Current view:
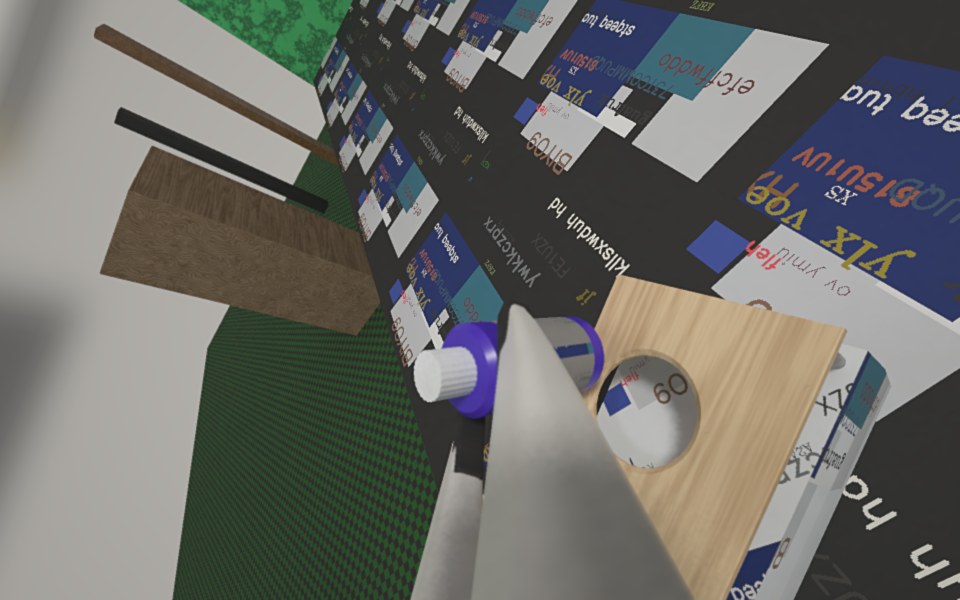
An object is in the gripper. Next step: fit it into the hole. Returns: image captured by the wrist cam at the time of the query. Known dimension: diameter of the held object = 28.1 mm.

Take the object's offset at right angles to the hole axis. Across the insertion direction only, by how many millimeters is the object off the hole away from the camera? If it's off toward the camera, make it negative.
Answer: +24.1 mm
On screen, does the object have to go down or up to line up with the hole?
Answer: Down
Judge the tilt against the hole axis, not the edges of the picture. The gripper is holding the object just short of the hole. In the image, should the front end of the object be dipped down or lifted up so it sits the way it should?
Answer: down
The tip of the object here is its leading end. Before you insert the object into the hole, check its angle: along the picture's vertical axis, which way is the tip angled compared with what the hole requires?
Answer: Up
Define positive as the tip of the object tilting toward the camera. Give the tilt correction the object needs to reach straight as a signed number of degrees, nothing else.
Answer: 6
